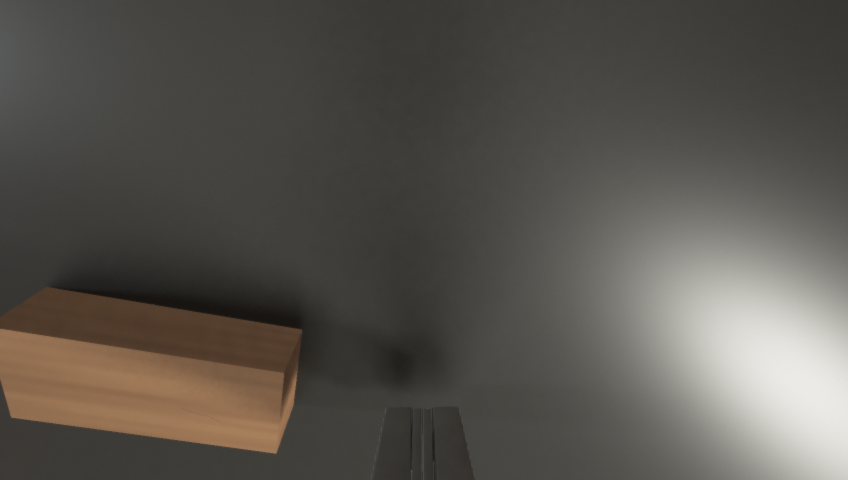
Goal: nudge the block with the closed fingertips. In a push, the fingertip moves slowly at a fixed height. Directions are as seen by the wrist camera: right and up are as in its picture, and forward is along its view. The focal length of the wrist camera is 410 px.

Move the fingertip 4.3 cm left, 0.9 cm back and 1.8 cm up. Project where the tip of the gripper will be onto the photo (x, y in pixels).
(240, 365)

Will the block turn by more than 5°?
Yes

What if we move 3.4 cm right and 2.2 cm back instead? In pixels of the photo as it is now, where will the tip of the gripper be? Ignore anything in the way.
(587, 471)
